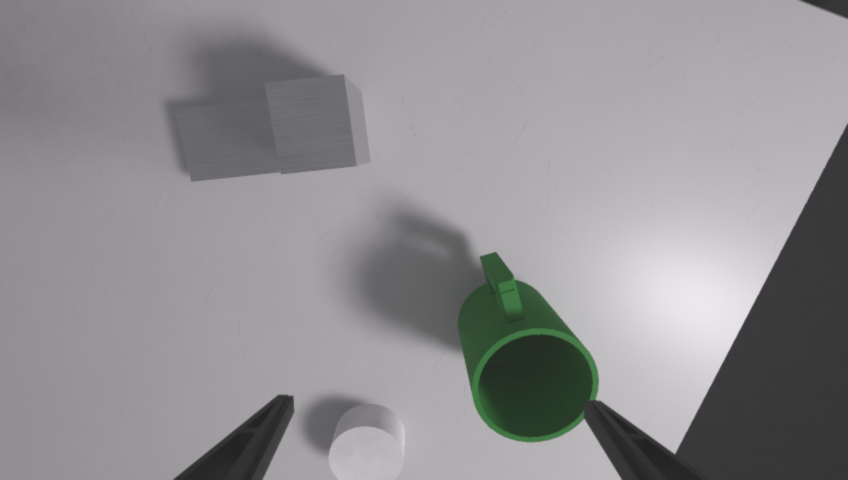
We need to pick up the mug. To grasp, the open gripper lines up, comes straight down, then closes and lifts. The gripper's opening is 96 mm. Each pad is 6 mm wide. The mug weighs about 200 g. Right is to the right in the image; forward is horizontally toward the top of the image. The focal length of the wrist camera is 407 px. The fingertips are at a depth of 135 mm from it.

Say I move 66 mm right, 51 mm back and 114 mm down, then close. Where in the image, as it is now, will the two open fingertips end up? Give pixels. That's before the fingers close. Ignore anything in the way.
(458, 363) and (609, 366)

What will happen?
It's held firmly, and lifts cleanly.

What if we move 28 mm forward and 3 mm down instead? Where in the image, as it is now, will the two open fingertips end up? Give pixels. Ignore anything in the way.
(290, 321) and (587, 327)

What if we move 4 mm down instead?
(298, 395) and (578, 400)
